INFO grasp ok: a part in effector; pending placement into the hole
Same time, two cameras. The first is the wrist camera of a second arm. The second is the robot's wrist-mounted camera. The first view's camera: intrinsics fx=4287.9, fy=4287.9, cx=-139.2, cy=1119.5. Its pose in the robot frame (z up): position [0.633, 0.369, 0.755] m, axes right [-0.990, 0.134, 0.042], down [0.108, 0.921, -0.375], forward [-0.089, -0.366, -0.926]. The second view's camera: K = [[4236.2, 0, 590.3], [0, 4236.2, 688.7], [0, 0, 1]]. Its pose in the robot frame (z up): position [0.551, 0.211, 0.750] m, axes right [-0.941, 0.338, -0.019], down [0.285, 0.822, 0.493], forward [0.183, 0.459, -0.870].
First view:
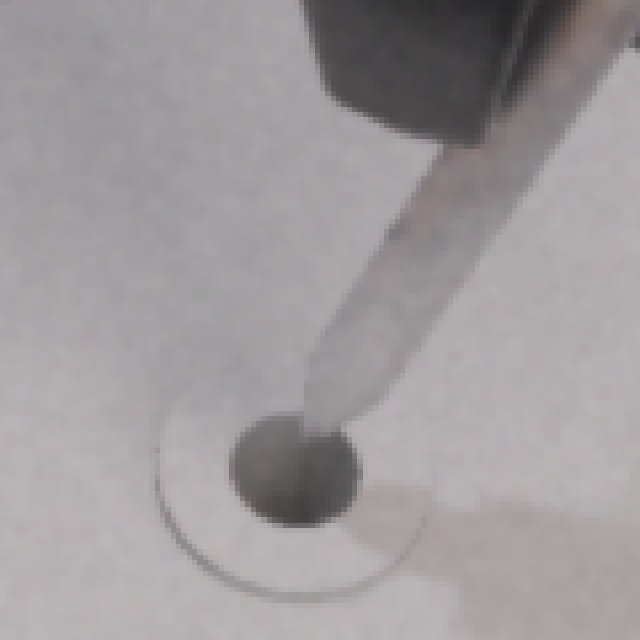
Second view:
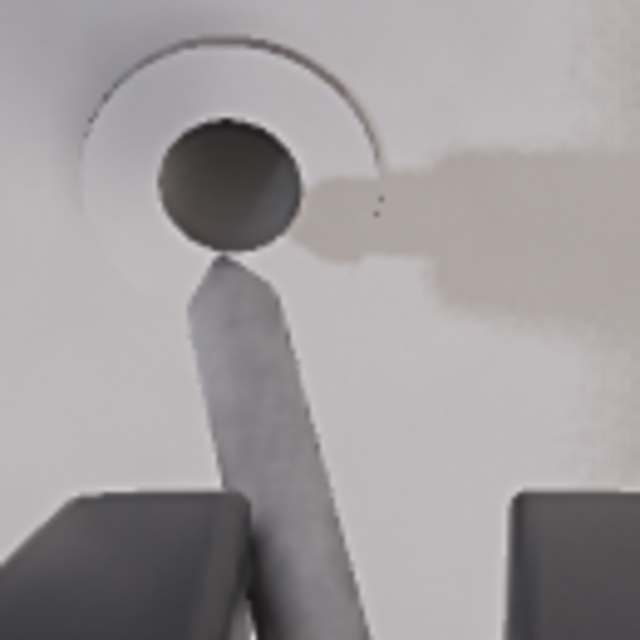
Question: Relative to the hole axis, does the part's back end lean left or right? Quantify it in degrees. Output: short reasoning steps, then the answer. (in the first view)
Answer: Tip at (305, 439)
30 mm back along its center line: (556, 60)
If it were straight, that would be at (413, 32)
The difference has a component of 145.7 px right
At about 26.02 px/mm, that's 145.7 / 26.02 = 5.6 mm
Its back end leans asin(5.6 / 30) = 11° that way, so its tip points left
So: 11 degrees right
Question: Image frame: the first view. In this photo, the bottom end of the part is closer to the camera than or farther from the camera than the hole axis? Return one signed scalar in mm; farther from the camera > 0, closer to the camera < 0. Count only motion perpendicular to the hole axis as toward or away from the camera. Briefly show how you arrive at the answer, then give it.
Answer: The first view: tip at (305, 439), hole at (295, 470)
The second view: tip at (221, 259), hole at (230, 186)
Let g be the gap along the axis, d the offset away from the first view's camera, and s the offset to the right in the first view
s ≈ 0.1 mm
In the first view it looks 1.4 mm out along the axis: 0.52 g + 0.85 d = 1.4
In the second view it looks 3.0 mm out along the axis: 0.4 g - 0.9 d - 0.19 s = 3.0
Solving: g = 4.7 mm, d = -1.2 mm
So: -1.2
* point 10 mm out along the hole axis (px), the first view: (326, 353)
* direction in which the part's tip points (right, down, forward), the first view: [-0.23, 0.34, 0.91]
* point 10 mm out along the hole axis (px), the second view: (207, 283)
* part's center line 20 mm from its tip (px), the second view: (271, 464)
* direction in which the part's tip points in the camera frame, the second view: [-0.17, -0.47, 0.86]
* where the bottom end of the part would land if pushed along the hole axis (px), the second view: (232, 214)
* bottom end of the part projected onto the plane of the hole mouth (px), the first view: (291, 493)
